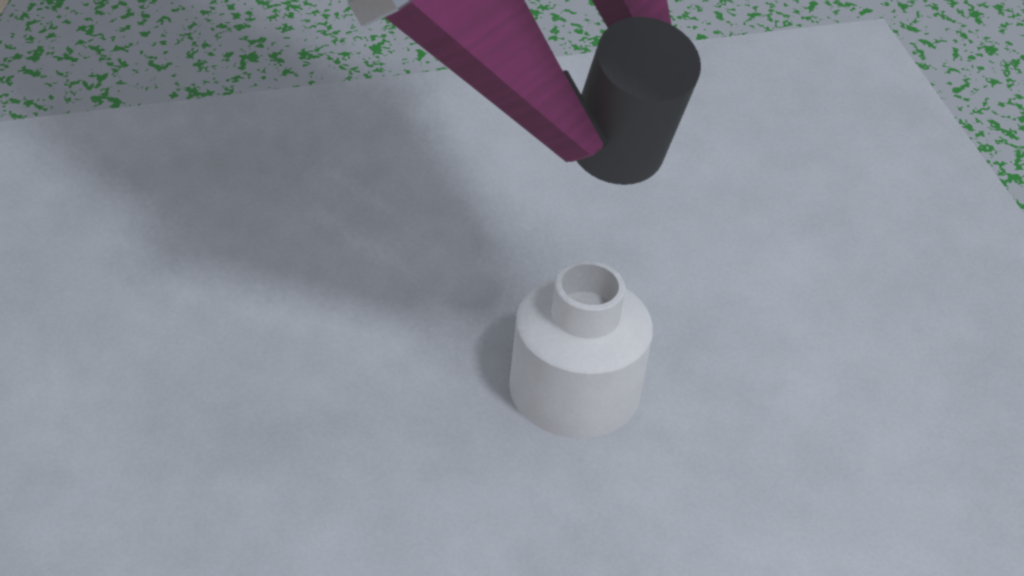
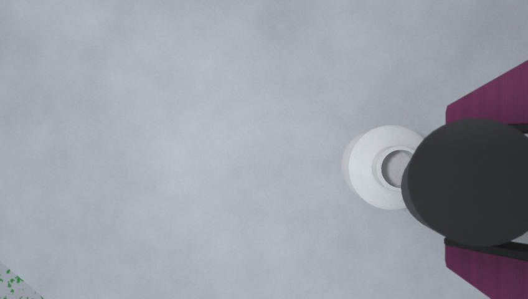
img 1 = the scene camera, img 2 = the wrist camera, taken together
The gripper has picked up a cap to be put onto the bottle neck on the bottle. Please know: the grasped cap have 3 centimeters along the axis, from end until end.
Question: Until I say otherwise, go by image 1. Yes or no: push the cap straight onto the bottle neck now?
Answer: No. Swing the cap's rear end 7.6° left and 12.7° away from the camera, pivoting on its leading end. Shift the cap 1 mm left and 3 mm towards the camera. Then slide it straight on.
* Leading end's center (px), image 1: (616, 144)
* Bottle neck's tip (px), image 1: (590, 284)
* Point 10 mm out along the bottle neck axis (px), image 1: (594, 253)
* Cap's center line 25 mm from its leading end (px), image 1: (643, 72)
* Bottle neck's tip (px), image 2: (400, 168)
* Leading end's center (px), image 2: (447, 187)
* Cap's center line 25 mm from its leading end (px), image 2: (469, 182)
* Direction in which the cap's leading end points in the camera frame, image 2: [0.29, 0.13, 0.95]
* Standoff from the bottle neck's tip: 40 mm
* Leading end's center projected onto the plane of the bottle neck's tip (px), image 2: (401, 177)
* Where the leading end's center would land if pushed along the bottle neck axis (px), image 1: (596, 277)
